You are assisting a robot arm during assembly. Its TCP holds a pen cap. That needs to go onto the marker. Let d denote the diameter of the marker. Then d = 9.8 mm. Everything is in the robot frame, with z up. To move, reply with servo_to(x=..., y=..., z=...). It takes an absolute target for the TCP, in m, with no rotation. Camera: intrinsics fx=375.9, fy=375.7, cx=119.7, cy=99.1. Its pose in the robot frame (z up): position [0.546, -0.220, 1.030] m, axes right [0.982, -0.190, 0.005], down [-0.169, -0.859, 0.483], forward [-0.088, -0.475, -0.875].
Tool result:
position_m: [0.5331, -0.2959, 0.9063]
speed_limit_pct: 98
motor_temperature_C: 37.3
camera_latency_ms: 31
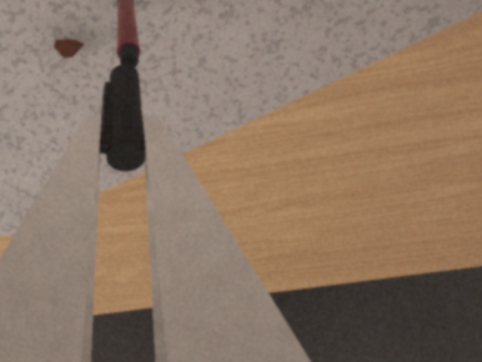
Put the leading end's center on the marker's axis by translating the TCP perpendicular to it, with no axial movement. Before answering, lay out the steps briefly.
Now at [0.5331, -0.2959, 0.9063]
Move by [0.0027, 0.0006, 0.0000]
x: 0.5331 + 0.0027 = 0.5358
y: -0.2959 + 0.0006 = -0.2953
z: 0.9063 + 0.0000 = 0.9063
Final answer: servo_to(x=0.5358, y=-0.2953, z=0.9063)
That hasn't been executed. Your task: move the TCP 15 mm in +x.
servo_to(x=0.5481, y=-0.2959, z=0.9063)
